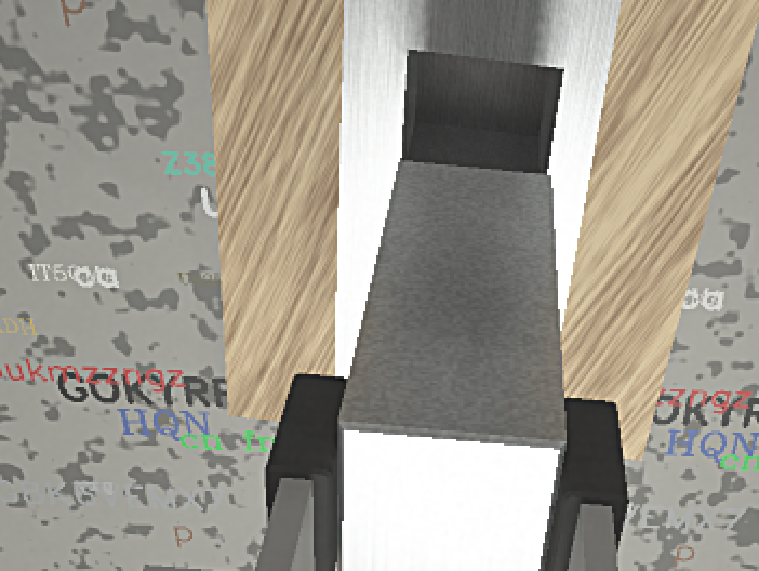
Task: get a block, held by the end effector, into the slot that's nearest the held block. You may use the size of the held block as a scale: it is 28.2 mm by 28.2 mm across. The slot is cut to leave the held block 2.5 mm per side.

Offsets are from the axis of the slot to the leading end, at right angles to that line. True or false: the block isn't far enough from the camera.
False
